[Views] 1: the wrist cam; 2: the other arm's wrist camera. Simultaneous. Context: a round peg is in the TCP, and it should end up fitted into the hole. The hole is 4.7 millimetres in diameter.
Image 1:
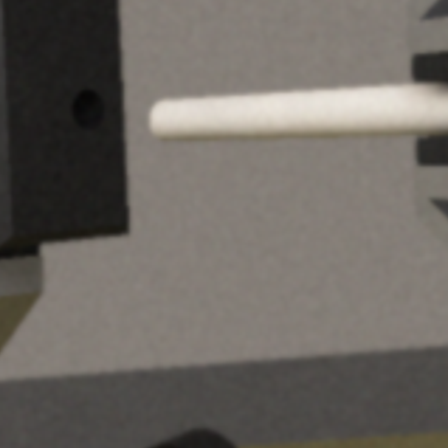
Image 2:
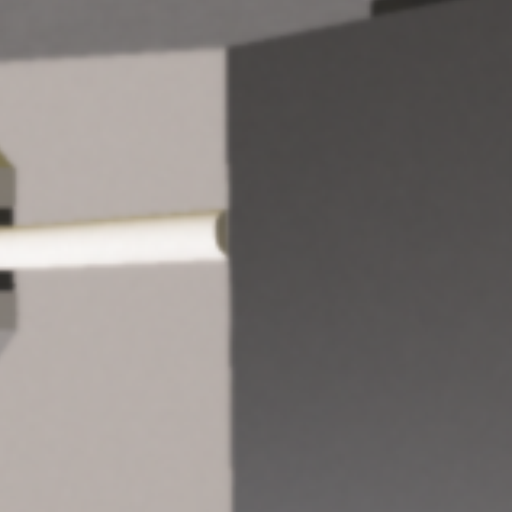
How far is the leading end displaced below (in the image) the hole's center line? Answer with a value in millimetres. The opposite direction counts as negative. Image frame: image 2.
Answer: -1.6
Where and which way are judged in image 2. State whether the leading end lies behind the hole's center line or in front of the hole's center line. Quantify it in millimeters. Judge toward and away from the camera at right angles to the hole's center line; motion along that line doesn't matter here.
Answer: 1.3 mm behind
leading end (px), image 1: [165, 120]
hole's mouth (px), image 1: [88, 109]
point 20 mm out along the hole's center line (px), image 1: [220, 102]
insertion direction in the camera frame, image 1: [-0.53, 0.03, 0.85]
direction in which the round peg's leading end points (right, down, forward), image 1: [-0.52, 0.03, 0.86]
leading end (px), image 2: [231, 233]
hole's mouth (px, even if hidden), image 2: [327, 246]
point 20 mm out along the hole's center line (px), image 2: [144, 256]
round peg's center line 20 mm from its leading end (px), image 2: [70, 243]
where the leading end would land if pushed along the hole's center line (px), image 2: [338, 226]
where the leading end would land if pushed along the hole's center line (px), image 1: [97, 123]
